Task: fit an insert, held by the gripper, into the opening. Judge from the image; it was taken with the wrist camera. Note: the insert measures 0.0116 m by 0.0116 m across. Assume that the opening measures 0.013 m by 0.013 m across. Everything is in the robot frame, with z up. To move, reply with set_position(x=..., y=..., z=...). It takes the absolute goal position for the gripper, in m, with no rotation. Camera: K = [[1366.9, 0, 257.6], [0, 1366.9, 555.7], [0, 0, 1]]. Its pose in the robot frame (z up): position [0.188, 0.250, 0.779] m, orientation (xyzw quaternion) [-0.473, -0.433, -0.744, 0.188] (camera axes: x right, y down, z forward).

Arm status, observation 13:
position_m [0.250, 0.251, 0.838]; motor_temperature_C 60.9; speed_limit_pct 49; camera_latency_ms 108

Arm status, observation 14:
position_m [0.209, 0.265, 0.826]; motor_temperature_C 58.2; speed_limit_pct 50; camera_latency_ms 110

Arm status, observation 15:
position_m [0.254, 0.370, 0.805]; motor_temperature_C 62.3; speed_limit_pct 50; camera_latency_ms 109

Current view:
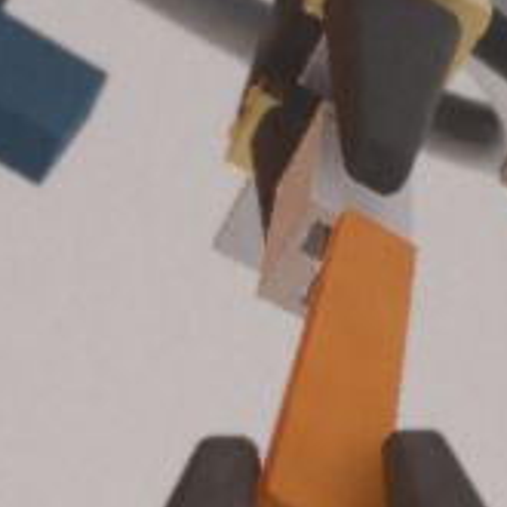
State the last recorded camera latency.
109 ms
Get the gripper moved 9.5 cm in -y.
set_position(x=0.254, y=0.275, z=0.805)
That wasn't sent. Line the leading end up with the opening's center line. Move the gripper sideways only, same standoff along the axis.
set_position(x=0.262, y=0.370, z=0.804)
